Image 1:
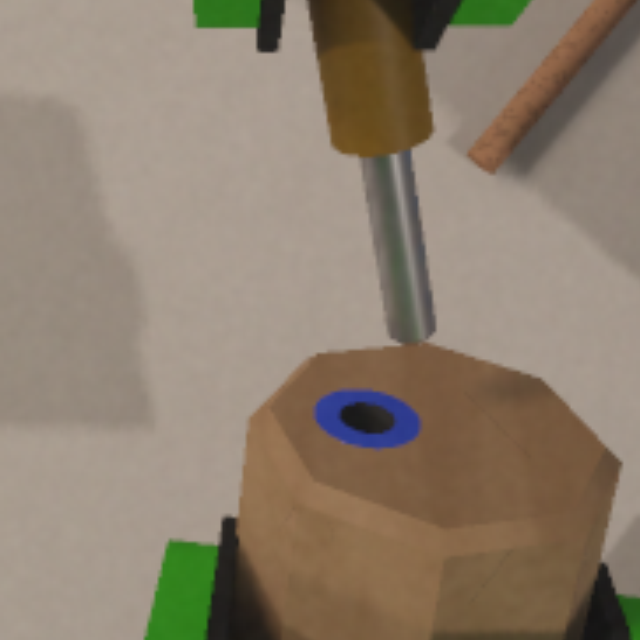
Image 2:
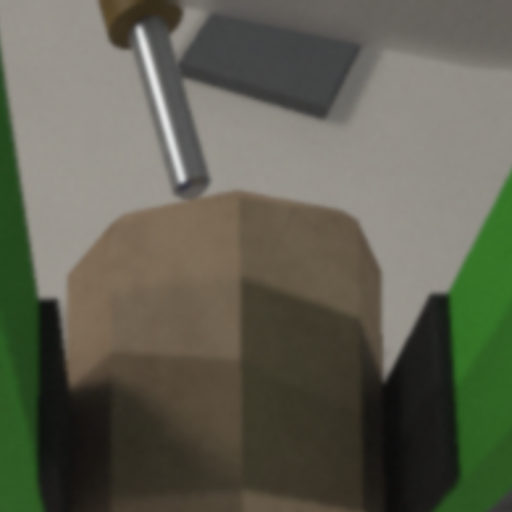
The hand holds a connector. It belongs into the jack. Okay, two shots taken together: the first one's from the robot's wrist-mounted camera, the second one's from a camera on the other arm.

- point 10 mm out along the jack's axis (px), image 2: (165,161)
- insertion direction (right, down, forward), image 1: [-0.08, 0.92, 0.39]
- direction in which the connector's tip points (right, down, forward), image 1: [0.19, 0.91, 0.38]
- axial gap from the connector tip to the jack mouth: 7.4 mm
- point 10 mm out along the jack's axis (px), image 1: (382,312)
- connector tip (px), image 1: (413,336)
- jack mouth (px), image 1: (367,418)
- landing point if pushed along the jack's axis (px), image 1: (401,413)
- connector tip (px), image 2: (193,192)
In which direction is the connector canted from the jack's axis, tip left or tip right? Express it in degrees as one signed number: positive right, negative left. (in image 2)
15
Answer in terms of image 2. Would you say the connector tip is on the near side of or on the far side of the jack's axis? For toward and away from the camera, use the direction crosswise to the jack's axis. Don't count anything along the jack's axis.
far side
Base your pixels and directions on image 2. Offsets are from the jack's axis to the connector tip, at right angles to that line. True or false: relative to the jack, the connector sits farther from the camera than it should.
True
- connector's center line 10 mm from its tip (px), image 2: (166,99)
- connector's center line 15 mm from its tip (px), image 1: (387,170)
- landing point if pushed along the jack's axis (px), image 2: (193,264)
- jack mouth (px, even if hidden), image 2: (165,259)
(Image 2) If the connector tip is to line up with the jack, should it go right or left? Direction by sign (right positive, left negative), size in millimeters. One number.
-2.8
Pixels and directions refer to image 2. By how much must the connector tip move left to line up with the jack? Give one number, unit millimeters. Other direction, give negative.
2.8
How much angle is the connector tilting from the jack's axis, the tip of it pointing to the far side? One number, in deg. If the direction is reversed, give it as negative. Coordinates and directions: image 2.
2
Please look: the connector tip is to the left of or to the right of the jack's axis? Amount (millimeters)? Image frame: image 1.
2.7 mm right
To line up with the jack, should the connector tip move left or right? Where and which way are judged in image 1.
left
